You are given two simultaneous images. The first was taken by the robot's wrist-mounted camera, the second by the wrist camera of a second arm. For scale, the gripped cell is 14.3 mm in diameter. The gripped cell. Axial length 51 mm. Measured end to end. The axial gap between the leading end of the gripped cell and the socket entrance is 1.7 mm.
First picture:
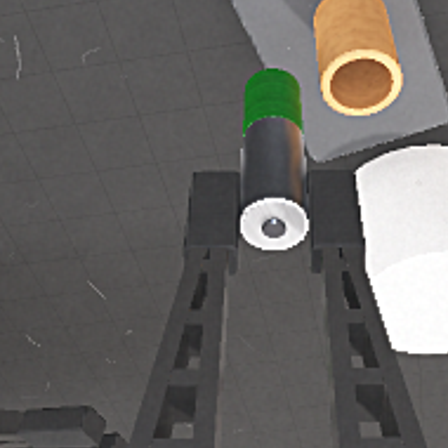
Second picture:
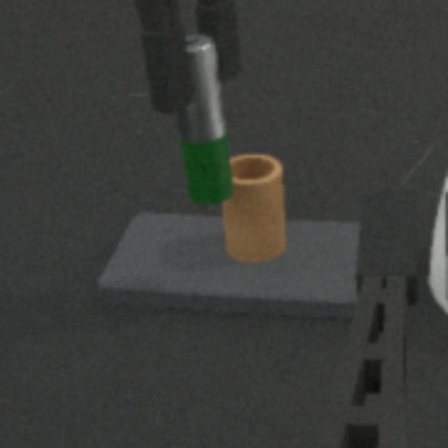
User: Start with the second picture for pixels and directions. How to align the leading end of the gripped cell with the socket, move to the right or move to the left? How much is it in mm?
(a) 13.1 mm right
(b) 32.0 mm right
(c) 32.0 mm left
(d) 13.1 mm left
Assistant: a

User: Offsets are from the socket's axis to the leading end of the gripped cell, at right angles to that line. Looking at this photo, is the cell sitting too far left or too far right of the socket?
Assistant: It's sitting too far left.

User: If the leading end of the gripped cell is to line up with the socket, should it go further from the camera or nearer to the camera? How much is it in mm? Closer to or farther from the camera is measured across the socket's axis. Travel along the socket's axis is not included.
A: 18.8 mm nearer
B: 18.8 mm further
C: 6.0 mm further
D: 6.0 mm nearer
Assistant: B

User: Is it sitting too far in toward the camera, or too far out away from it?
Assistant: Too far in toward the camera

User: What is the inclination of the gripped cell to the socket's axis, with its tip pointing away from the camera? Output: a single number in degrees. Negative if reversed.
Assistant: -2.0

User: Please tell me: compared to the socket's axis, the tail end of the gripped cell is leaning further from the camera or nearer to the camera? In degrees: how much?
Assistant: further, 2.0 deg
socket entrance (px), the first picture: (361, 84)
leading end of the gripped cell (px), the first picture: (272, 91)
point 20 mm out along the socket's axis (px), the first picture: (369, 135)
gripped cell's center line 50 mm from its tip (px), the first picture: (274, 226)
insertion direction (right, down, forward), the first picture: [0.00, -0.68, 0.73]
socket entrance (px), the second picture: (250, 168)
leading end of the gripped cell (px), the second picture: (212, 194)
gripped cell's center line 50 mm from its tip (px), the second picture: (189, 42)
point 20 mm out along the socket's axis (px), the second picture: (247, 113)
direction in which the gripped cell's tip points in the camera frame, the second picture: [0.03, 0.88, 0.47]
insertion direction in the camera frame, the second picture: [-0.04, 0.87, 0.48]
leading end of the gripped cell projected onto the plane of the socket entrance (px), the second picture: (212, 199)
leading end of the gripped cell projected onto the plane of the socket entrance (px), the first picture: (272, 87)
